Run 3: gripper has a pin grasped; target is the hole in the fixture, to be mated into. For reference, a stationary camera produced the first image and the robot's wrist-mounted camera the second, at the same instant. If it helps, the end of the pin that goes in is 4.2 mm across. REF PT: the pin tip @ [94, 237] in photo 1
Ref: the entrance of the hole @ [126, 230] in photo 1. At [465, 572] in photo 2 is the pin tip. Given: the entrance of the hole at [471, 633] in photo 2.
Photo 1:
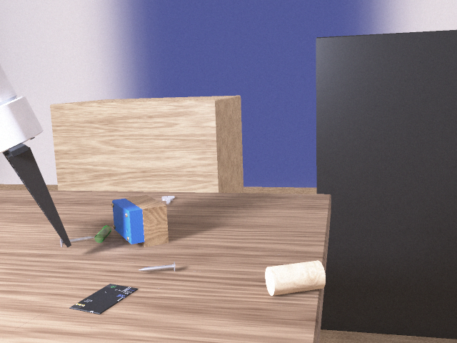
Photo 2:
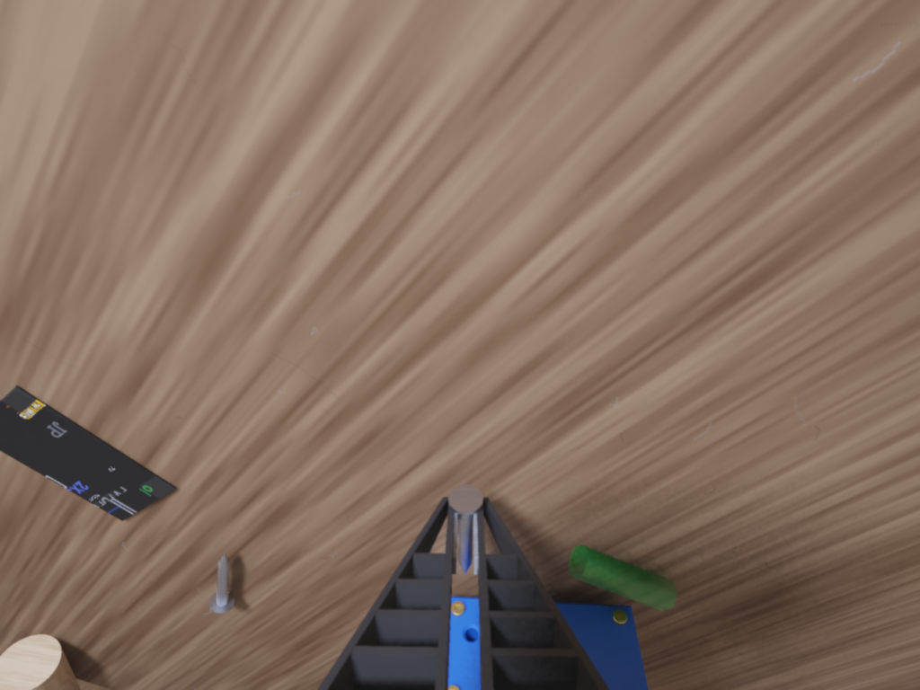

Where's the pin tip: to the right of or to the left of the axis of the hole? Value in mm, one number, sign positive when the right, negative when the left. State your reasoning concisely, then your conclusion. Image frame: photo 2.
Tip at [465, 572], hole at [471, 633]
Gap along the axis ≈ 37.9 mm
Pushed straight in, it lands at [464, 631]
Its miss has a component of 6.9 px to the left
Scale that way ≈ 2.86 px/mm
Offset = 6.9 / 2.86 = 2.4 mm
Final answer: -2.4
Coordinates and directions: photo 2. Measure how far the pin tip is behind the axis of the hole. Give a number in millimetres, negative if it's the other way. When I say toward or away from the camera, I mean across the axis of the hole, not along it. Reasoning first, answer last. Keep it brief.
Photo 2: tip at [465, 572], hole at [471, 633]
Photo 1: tip at [94, 237], hole at [126, 230]
Let g be the gap along the axis, d the offset away from photo 2's camera, and s the offset to the right in photo 2
s ≈ -2.4 mm
In photo 2 it looks 16.5 mm out along the axis: 0.42 g + 0.91 d + 0.01 s = 16.5
In photo 1 it looks 36.0 mm out along the axis: 0.97 g + 0.07 d + 0.25 s = 36.0
Solving: g = 37.7 mm, d = 0.8 mm
Final answer: 0.8
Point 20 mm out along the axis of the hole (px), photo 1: [109, 233]
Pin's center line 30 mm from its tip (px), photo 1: [66, 242]
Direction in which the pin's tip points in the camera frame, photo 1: [0.88, -0.11, 0.46]
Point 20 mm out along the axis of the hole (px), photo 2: [472, 604]
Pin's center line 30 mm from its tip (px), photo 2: [465, 512]
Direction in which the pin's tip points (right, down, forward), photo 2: [0.00, 0.80, 0.60]
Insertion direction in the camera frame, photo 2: [0.00, 0.80, 0.60]
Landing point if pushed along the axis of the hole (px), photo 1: [127, 231]
